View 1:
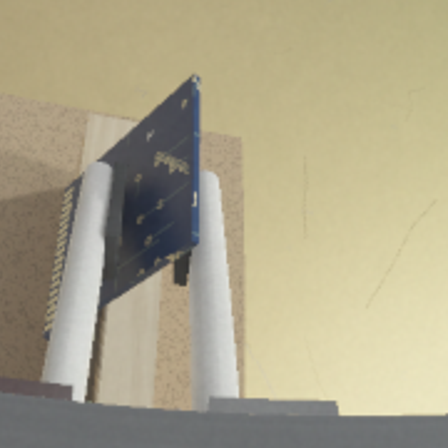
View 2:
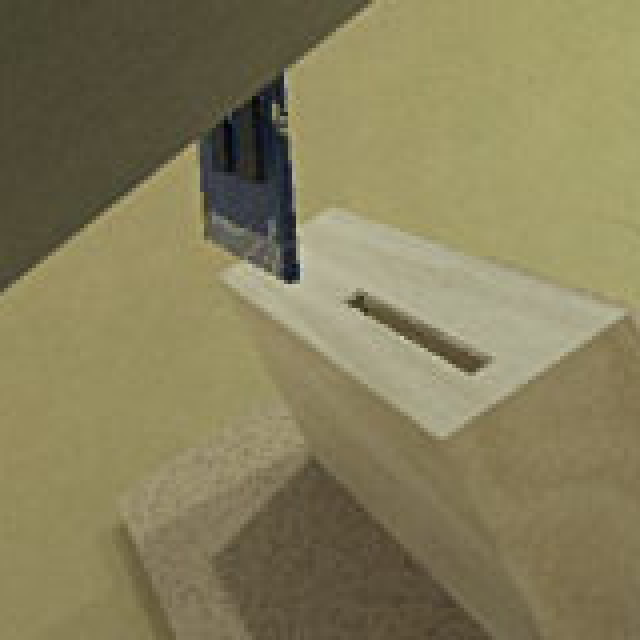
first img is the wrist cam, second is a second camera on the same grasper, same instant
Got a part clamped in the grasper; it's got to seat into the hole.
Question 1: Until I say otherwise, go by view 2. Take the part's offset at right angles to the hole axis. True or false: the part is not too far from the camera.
False
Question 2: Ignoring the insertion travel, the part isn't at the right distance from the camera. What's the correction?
Bring it closer to the camera.
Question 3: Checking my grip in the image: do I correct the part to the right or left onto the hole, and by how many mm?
Right, 13 mm
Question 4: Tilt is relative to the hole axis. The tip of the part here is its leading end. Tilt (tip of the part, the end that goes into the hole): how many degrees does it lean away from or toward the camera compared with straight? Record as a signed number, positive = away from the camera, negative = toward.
-6°
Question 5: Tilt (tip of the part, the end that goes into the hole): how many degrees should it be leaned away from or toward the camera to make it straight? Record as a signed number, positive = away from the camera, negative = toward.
6°
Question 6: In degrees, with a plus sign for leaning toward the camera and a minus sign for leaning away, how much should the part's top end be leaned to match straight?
+6°
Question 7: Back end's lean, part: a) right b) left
a
